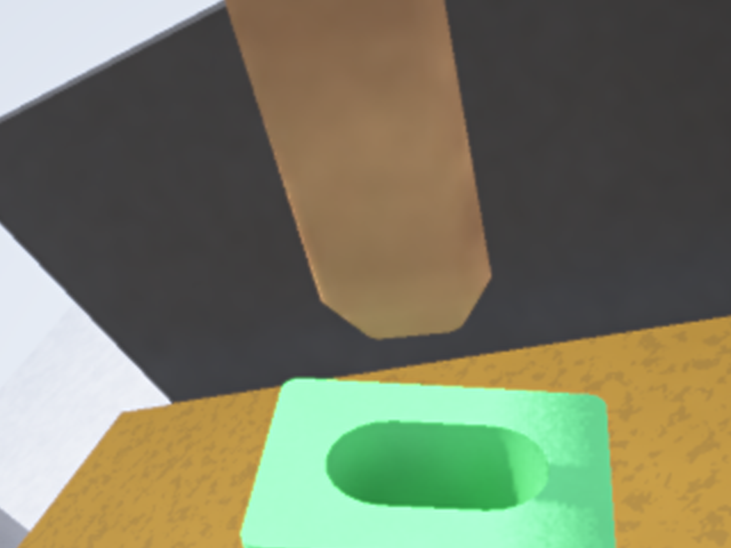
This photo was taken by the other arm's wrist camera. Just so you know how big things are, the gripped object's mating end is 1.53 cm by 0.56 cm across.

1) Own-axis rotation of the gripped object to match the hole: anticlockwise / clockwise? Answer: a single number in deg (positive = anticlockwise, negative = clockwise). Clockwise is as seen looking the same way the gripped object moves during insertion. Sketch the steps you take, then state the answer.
Across its leading end, its midline runs from (366, 329) to (464, 320)
Matched to the hole, that would run from (366, 330) to (464, 319)
So it's rolled about 1° clockwise
So: 1

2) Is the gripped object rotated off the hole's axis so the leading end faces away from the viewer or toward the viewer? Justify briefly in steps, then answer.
If it were straight, the gripped object would be seen about 57° from end-on
It's seen about 60° from end-on
Its back end leans 60 - 57 = 3° away from the viewer, so its leading end points toward the viewer
So: Toward

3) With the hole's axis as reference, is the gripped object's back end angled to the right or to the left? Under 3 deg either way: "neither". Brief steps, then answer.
Leading end at (415, 325)
20 mm back along its center line: (357, 88)
If it were straight, that would be at (405, 89)
The difference has a component of 48.4 px to the left
At about 13.43 px/mm, that's 48.4 / 13.43 = 3.6 mm
Its back end leans asin(3.6 / 20) = 10° that way, so its leading end points to the right
So: Left
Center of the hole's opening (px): (438, 463)
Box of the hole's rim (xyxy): [325, 420, 548, 510]
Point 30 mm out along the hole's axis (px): (431, 172)
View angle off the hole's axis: 49 deg
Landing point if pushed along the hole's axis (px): (420, 459)
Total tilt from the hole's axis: 11 deg
